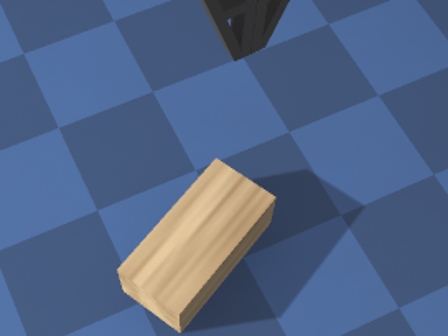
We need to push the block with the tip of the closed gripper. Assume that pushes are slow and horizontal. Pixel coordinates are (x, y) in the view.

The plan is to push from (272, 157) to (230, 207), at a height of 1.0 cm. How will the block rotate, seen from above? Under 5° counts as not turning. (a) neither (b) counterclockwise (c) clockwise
a
